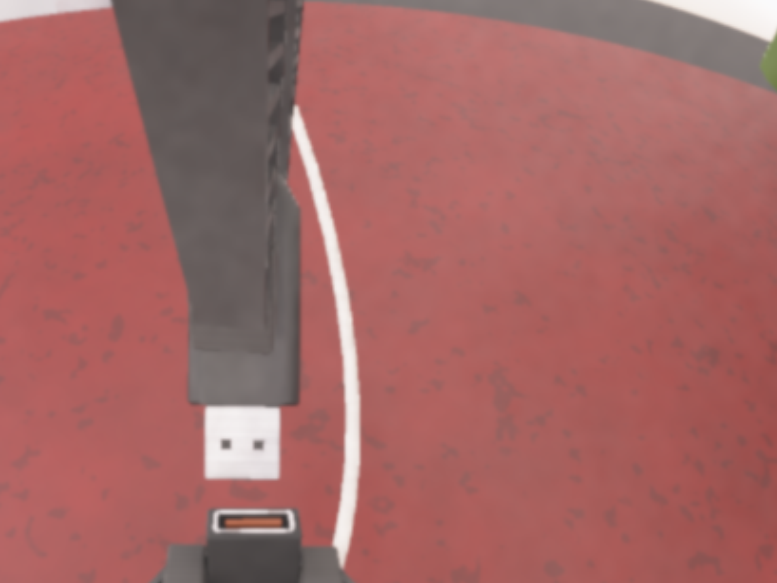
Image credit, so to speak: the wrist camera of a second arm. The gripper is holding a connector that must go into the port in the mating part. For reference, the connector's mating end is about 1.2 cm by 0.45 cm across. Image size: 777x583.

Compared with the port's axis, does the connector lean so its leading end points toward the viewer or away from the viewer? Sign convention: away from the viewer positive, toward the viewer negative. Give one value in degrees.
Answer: -25
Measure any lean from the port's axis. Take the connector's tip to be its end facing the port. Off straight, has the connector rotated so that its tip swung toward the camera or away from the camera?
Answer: Toward the camera
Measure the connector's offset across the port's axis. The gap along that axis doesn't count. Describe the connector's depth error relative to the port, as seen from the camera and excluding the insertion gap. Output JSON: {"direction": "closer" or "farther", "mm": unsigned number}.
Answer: {"direction": "farther", "mm": 1.0}
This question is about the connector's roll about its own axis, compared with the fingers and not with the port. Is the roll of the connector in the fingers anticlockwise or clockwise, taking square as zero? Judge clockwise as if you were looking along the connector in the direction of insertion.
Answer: anticlockwise
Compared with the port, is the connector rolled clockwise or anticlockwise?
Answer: clockwise
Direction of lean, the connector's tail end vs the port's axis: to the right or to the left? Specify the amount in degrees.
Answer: 0°
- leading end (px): [242, 477]
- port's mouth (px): [253, 521]
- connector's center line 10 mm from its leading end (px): [243, 417]
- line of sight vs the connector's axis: 82°
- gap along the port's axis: 8.3 mm
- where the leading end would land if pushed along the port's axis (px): [242, 518]
